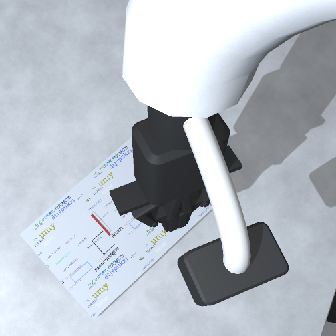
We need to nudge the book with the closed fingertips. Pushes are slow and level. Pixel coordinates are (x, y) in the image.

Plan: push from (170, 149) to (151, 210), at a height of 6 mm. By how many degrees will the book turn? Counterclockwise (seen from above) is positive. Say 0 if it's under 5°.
-14

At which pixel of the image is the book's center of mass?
(116, 222)

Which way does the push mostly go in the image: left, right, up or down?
down
